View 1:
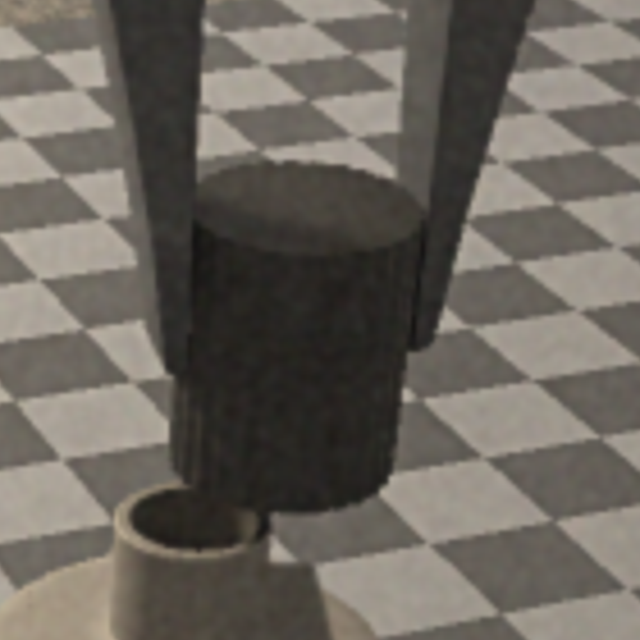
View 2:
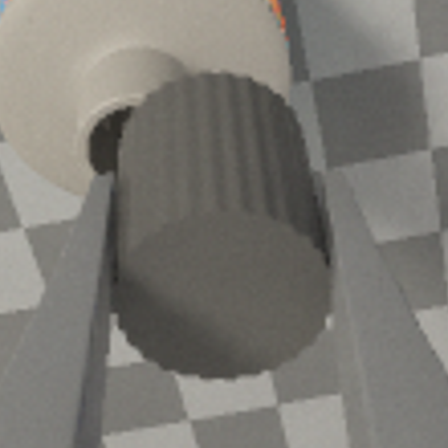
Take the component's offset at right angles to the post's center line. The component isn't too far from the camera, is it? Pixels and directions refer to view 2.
No, it isn't.
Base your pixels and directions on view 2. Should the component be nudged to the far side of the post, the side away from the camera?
Yes
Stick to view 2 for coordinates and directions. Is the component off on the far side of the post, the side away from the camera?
No
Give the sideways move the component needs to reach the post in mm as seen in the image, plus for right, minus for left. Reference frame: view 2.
-10.4 mm
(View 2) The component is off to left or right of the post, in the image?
Right
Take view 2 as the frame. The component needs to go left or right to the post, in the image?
Left
